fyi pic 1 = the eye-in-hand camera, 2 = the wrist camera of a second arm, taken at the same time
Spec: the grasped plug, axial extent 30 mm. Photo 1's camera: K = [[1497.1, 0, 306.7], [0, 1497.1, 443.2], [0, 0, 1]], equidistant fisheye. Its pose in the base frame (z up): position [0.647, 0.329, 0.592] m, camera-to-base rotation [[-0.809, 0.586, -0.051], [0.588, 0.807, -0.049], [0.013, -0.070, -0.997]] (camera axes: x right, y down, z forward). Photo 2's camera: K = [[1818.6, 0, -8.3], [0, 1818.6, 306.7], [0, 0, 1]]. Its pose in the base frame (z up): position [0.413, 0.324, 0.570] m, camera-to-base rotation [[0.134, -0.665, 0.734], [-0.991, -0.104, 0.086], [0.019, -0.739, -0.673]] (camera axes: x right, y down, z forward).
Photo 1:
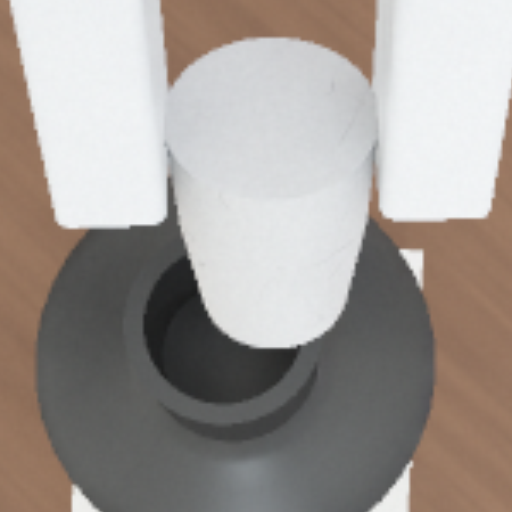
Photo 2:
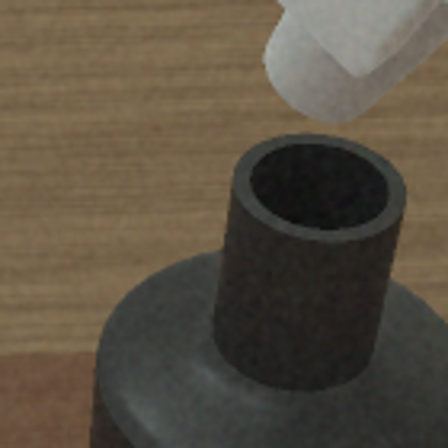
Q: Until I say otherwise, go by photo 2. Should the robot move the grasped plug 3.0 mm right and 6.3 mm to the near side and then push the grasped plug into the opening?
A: No. That move goes the wrong way. Swing the grasped plug's top 21.1° left and 12.7° to the far side, pivoting on its bottom. Shift the grasped plug 3.0 mm right and 6.3 mm to the far side. Then slide it straight in.
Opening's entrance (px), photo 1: [223, 324]
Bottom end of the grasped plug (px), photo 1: [274, 287]
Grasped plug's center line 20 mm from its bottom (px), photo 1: [272, 179]
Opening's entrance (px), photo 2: [319, 185]
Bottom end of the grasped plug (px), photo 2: [317, 74]
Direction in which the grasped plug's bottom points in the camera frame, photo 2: [-0.32, 0.48, 0.82]
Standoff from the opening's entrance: 24.3 mm
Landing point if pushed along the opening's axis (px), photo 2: [295, 207]
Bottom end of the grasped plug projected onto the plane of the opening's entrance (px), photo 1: [276, 319]
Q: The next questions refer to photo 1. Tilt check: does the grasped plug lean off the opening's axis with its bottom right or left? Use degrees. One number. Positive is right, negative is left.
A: 0.3
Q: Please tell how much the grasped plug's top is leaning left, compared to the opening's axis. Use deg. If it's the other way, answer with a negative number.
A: 0.3
